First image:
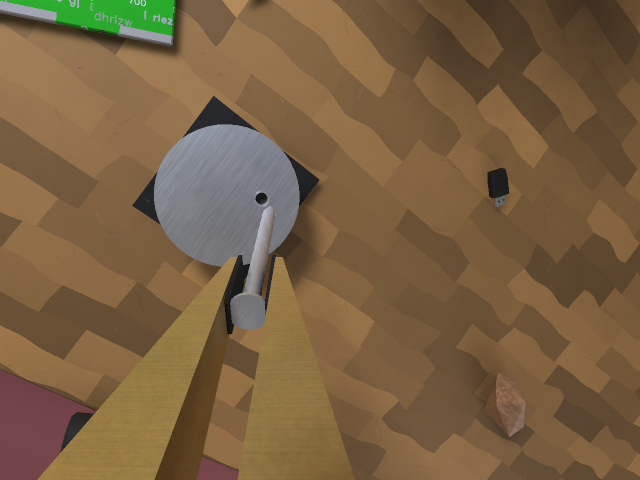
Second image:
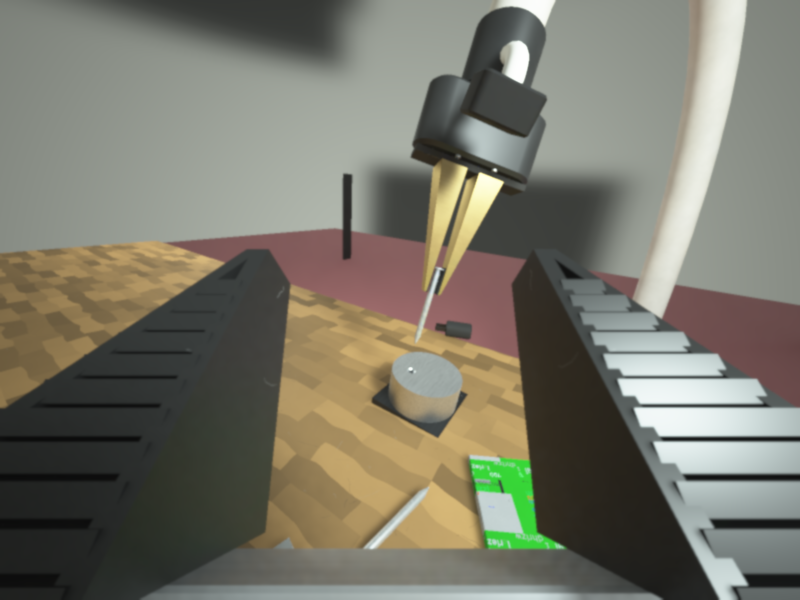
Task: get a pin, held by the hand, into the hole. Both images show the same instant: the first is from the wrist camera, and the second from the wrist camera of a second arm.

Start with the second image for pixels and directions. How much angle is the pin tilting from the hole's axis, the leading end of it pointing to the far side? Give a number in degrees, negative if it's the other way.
-17
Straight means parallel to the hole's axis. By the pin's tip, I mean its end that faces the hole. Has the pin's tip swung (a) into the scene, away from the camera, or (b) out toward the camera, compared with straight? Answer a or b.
b
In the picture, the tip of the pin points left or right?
left
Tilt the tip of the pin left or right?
Right
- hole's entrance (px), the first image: (261, 198)
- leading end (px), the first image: (270, 206)
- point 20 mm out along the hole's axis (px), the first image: (264, 203)
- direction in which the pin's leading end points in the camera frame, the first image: [-0.01, -0.43, 0.90]
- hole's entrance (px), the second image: (411, 370)
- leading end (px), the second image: (414, 343)
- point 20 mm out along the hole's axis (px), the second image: (414, 353)
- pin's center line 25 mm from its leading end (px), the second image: (422, 318)
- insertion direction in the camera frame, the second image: [-0.15, 0.92, 0.37]
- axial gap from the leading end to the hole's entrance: 30.8 mm
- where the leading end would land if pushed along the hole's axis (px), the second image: (409, 370)
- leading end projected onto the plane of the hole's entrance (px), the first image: (264, 199)
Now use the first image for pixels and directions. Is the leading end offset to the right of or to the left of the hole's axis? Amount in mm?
1.6 mm right
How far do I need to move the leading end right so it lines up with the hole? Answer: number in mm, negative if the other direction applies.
-1.6
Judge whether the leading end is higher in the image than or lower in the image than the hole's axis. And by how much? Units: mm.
0.2 mm lower
